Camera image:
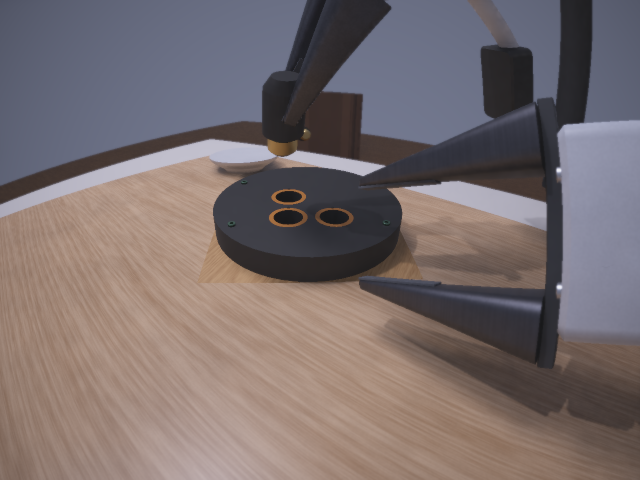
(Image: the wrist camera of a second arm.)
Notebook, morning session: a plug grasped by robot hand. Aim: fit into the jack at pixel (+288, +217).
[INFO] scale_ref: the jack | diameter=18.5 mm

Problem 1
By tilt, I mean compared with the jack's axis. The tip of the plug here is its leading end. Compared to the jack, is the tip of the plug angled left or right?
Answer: Left.

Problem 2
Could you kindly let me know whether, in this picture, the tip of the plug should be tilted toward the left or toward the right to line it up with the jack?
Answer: The tip should be tilted toward the right.

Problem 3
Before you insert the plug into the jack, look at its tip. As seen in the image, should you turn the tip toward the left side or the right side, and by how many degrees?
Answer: The right side, 2.2 degrees

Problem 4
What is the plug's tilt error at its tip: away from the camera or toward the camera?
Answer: The tip is off by 14.8° away from the camera.

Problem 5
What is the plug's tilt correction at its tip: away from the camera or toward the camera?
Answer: The tip needs 14.8° toward the camera.

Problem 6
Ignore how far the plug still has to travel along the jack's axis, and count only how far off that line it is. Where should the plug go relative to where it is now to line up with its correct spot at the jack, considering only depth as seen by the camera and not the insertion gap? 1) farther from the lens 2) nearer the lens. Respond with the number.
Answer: 2

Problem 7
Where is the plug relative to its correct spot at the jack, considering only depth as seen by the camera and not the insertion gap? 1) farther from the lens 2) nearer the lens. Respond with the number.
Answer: 1

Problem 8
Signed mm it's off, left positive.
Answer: 3.2 mm

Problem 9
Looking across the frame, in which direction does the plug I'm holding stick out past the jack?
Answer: To the left.

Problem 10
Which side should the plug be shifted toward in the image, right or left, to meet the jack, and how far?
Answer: Right, 3.2 mm
